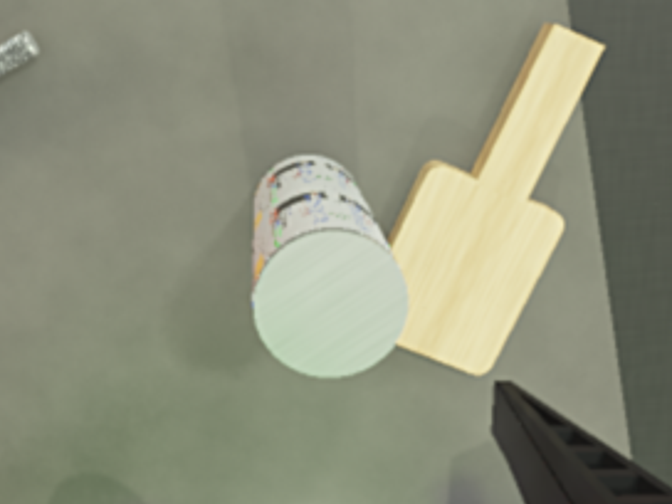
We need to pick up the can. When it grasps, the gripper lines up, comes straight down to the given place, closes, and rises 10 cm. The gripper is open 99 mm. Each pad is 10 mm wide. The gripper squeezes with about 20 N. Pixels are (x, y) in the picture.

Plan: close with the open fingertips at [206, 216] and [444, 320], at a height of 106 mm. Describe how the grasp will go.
It's held firmly, and lifts cleanly.
